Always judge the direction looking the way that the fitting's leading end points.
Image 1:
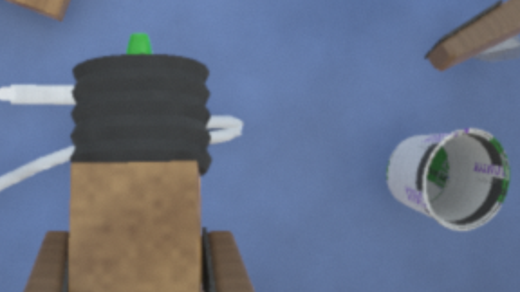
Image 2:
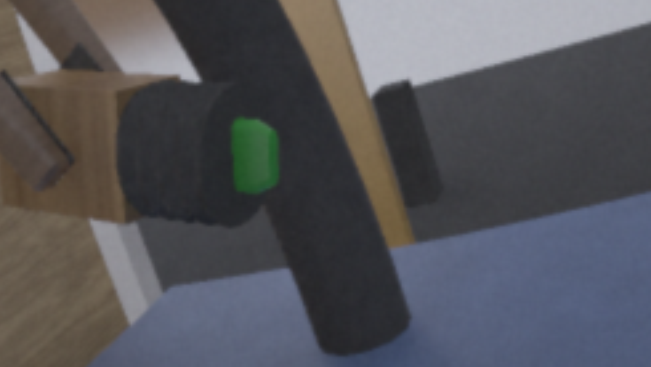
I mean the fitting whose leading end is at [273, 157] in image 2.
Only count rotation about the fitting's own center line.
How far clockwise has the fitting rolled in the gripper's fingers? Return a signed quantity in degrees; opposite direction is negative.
-7
